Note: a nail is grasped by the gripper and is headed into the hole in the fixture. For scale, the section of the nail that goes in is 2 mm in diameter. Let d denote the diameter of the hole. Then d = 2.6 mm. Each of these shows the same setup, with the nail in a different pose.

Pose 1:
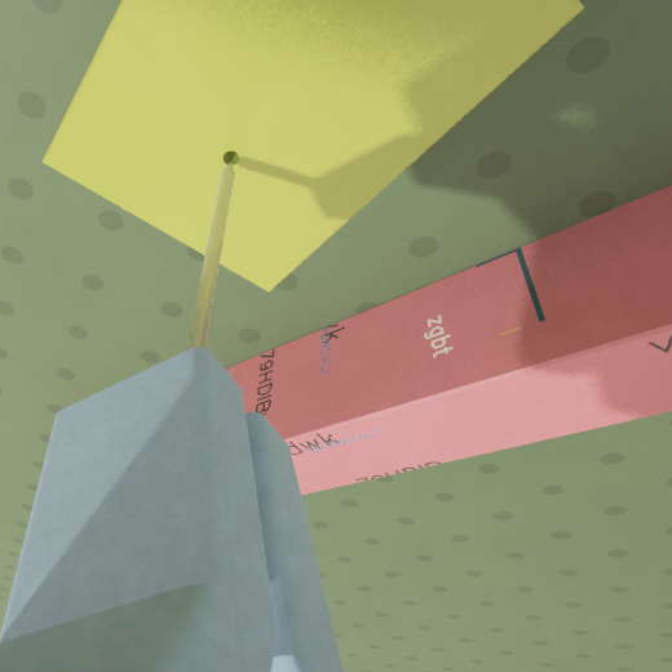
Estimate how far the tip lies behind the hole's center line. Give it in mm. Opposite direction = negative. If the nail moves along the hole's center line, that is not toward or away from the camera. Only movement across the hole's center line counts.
0.0
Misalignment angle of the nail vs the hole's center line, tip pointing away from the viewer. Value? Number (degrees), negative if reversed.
0

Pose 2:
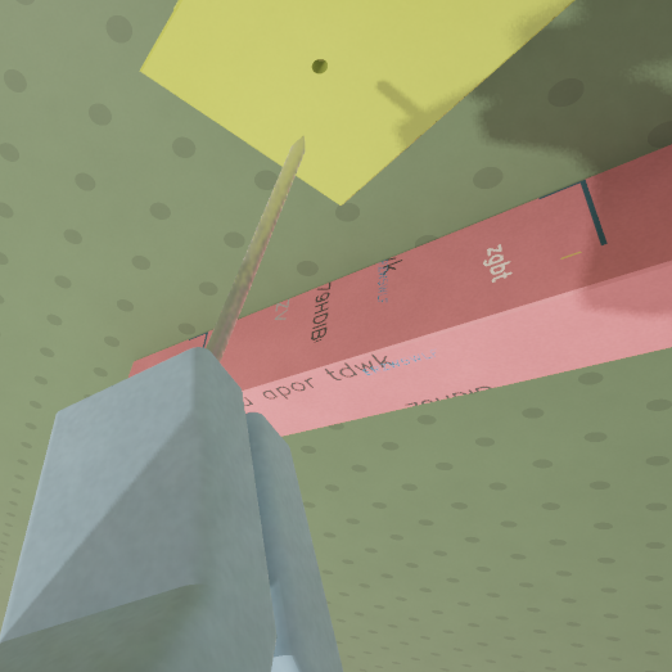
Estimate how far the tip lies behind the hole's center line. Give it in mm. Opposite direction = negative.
-0.9
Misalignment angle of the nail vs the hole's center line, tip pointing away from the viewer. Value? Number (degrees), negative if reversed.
-5

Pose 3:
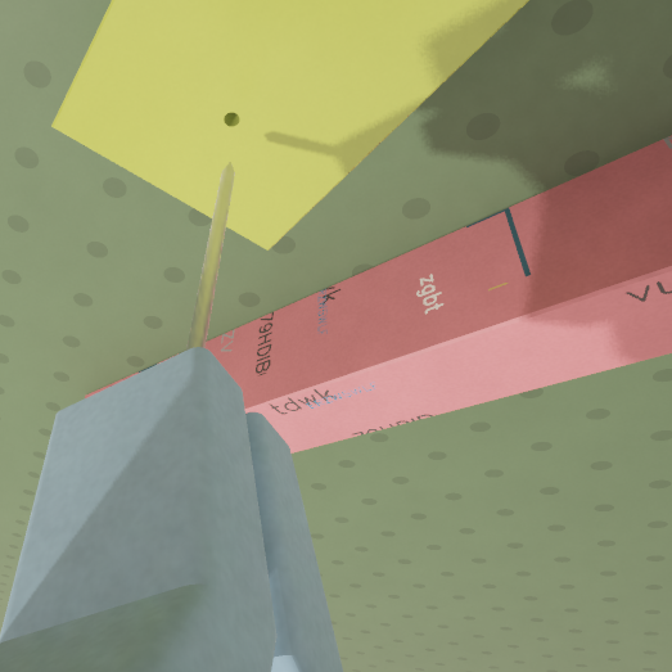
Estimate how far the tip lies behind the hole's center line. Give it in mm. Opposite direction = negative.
1.1
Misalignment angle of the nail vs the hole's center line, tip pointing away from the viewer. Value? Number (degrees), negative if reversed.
2

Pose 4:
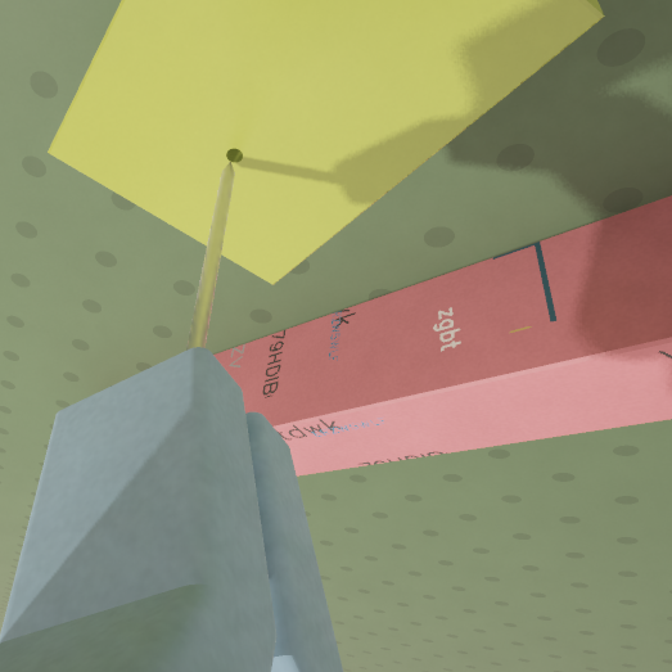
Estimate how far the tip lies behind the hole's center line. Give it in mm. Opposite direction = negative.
0.9
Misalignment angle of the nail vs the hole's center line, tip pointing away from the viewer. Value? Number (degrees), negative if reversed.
5

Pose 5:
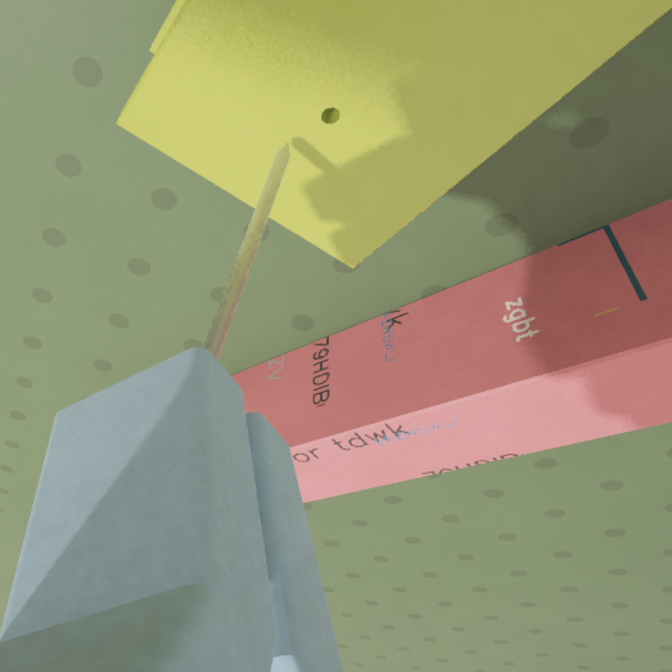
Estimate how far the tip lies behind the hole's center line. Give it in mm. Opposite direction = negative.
3.0
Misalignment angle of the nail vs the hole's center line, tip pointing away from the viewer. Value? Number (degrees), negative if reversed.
-4

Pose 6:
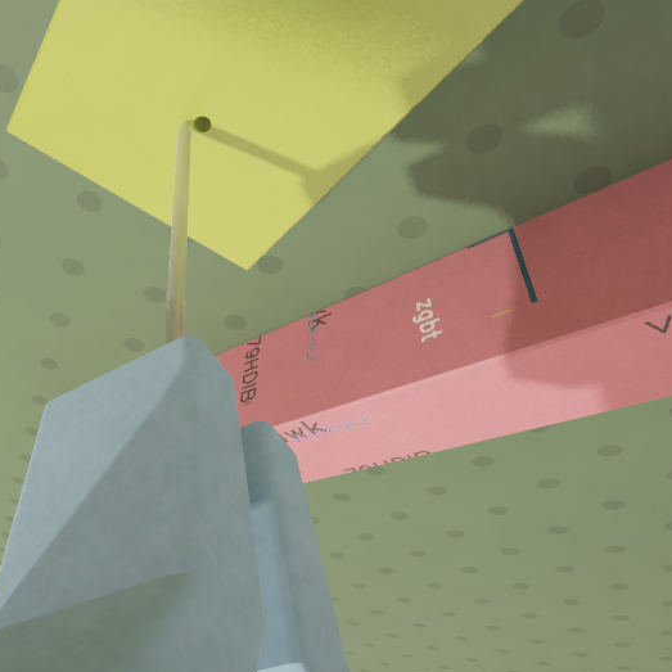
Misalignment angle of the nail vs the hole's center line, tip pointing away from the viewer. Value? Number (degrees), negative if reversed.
-4

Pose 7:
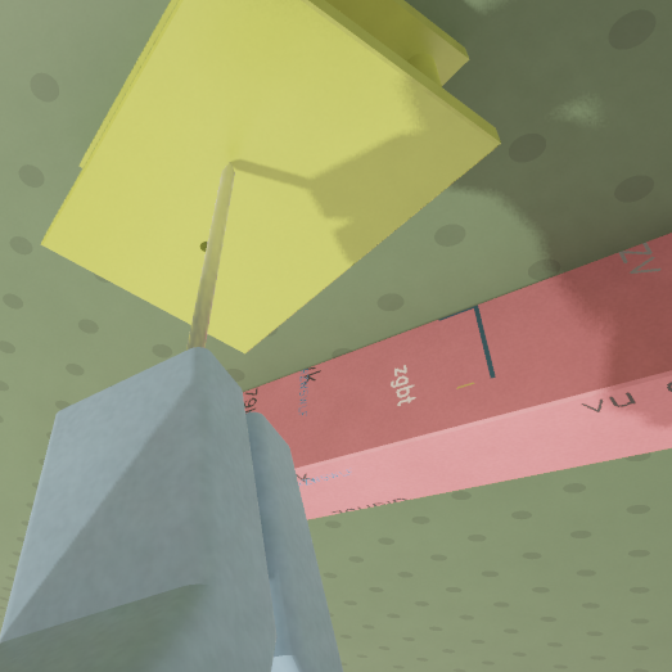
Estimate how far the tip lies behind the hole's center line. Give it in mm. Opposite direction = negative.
-17.7
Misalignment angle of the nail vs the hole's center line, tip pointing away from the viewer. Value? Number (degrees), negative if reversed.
0

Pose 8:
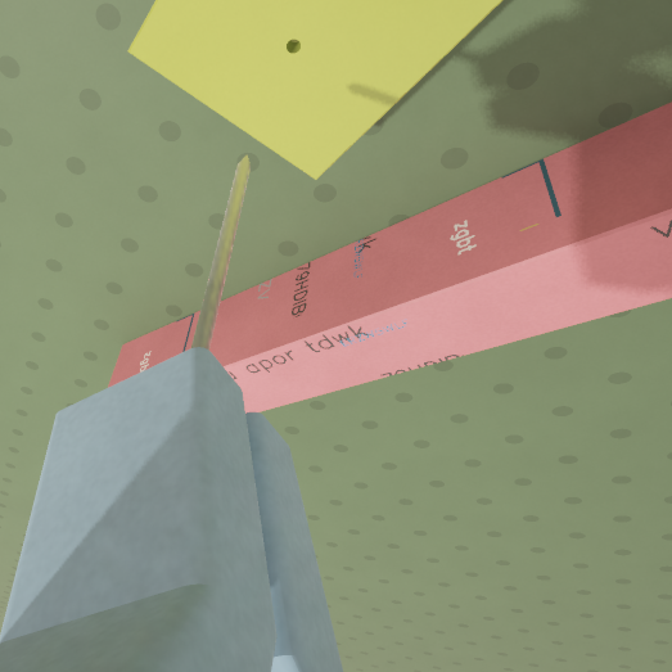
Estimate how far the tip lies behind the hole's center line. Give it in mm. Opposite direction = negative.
2.9
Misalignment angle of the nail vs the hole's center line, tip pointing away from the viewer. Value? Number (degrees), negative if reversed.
0
